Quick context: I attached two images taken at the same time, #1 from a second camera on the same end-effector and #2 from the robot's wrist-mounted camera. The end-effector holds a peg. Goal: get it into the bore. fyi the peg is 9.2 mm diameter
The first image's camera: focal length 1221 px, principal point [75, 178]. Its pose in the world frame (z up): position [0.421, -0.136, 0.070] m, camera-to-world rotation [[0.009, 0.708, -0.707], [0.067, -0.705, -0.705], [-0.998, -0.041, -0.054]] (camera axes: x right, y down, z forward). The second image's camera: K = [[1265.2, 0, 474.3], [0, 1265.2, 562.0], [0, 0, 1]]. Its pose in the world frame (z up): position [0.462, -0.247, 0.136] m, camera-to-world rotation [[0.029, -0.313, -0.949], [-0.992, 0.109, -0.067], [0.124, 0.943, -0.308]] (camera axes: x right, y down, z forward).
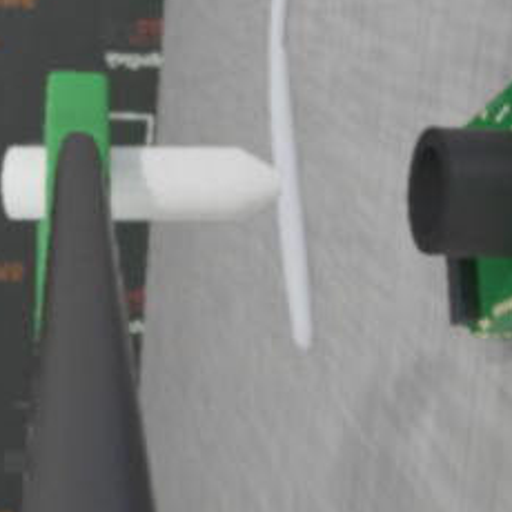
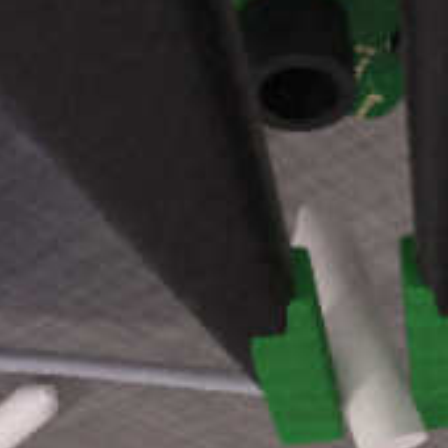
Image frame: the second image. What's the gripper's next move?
Tilt the peg's rear end 13.3° left and 9.8° closer to the camera, pivoting on its leading end. Then slide it straight in.
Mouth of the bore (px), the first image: [427, 190]
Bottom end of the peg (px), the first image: [281, 184]
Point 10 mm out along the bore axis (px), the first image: [349, 187]
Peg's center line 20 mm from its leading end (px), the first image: [123, 183]
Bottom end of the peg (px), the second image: [309, 208]
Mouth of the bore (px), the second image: [299, 94]
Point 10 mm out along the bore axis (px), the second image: [305, 155]
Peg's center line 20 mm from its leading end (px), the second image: [358, 344]
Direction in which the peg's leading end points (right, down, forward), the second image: [-0.34, -0.93, 0.11]
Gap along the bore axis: 1.9 cm
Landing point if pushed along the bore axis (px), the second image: [298, 94]
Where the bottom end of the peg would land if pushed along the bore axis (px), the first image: [428, 190]

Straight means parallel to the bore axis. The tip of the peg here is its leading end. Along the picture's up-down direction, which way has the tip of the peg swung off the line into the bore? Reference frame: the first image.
Upward

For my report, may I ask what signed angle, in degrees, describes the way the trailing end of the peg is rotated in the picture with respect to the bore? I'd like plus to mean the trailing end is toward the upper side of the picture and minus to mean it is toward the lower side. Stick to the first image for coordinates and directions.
-2.0°
